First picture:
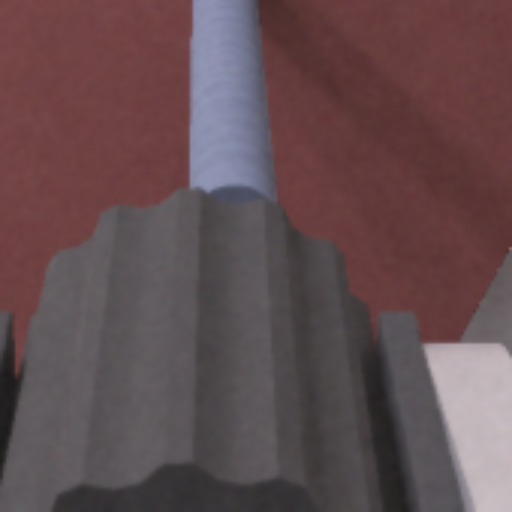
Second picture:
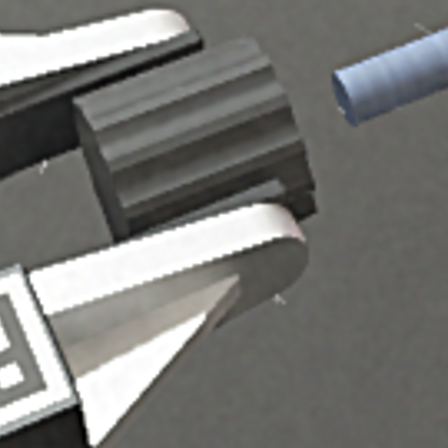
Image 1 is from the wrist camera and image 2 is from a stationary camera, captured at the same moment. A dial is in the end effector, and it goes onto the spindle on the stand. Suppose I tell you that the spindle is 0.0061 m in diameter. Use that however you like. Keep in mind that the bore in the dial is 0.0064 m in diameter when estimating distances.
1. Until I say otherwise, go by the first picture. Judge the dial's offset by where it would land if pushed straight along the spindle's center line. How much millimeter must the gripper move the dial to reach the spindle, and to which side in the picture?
2 mm to the right
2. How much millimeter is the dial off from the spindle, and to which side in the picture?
2 mm to the left
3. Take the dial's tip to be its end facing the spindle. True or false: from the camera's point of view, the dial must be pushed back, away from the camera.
False
